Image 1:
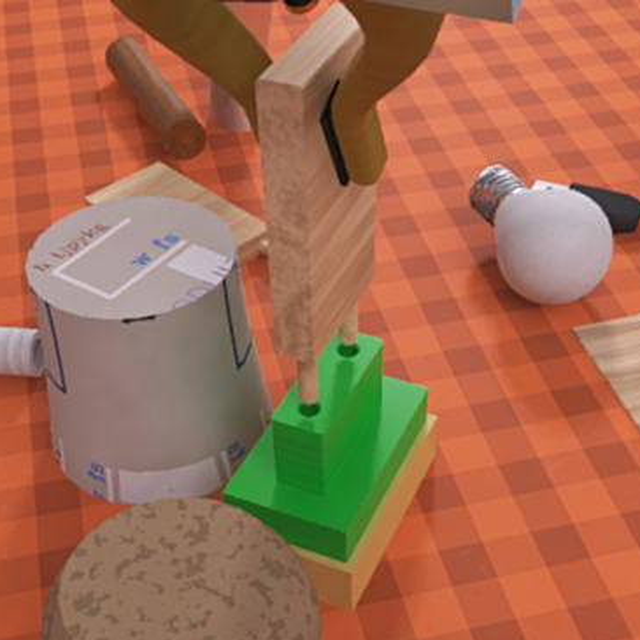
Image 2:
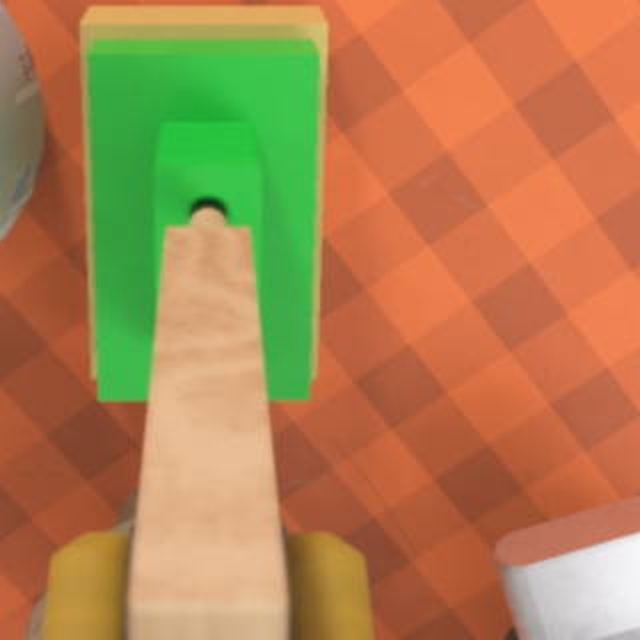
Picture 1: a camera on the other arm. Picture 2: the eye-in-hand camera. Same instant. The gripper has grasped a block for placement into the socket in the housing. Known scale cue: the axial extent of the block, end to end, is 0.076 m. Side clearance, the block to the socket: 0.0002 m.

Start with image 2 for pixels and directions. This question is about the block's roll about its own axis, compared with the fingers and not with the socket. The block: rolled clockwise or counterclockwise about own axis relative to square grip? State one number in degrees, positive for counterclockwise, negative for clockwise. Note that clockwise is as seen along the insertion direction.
0
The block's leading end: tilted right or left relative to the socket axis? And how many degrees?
0 deg
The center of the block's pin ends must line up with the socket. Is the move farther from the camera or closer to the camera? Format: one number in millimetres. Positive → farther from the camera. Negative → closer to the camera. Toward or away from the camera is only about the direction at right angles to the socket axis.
0.0
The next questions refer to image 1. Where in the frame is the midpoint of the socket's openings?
(329, 377)
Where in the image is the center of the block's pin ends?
(328, 369)
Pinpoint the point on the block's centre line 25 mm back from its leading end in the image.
(326, 279)
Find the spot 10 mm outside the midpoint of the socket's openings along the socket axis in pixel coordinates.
(328, 344)
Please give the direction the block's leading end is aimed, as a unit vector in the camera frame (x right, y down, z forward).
[0.02, 0.69, 0.73]
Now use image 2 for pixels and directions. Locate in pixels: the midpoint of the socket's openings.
(208, 298)
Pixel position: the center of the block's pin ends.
(208, 307)
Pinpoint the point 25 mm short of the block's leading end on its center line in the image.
(208, 409)
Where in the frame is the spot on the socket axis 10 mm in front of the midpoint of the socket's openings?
(208, 333)
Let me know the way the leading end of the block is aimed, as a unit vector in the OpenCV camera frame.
[0.00, -0.29, 0.96]
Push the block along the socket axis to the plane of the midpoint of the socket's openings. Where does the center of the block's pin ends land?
(208, 298)
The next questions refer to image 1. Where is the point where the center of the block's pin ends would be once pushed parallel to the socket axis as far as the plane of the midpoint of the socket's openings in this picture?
(329, 377)
